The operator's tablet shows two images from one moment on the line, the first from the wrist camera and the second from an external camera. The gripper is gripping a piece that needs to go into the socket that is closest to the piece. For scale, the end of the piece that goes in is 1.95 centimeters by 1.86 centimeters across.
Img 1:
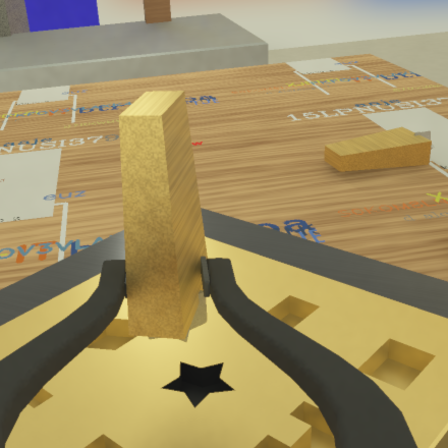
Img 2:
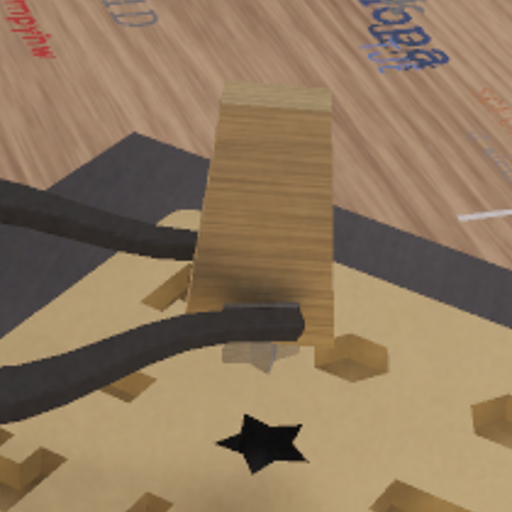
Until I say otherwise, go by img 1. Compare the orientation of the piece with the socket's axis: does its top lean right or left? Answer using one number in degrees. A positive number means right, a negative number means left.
0

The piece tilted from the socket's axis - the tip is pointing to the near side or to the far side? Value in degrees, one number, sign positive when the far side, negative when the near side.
0

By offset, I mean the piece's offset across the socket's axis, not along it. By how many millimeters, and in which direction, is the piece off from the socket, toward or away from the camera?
1.9 mm toward the camera

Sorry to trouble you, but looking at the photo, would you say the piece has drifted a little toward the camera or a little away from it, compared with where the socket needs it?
toward
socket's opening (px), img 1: (198, 381)
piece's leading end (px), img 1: (174, 326)
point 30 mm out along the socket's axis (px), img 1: (192, 303)
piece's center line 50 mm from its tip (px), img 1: (160, 173)
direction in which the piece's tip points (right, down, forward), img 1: [0.08, 0.88, 0.46]
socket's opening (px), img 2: (264, 443)
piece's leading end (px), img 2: (256, 351)
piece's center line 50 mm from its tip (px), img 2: (271, 172)
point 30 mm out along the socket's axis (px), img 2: (273, 344)
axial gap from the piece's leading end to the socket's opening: 23.7 mm
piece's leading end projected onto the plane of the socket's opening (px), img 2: (250, 428)
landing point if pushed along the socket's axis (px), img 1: (180, 386)
